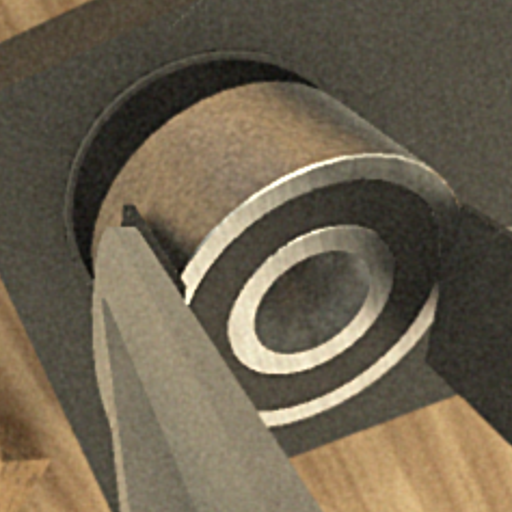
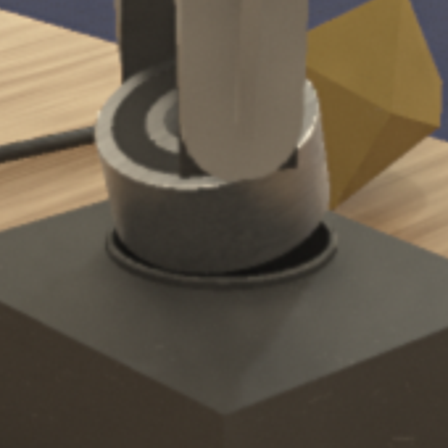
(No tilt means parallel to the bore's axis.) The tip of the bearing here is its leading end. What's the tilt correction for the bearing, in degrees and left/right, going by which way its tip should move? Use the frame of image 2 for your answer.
8.0° left
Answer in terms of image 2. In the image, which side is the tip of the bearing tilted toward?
Right
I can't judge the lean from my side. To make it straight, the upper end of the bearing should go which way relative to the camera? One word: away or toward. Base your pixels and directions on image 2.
away
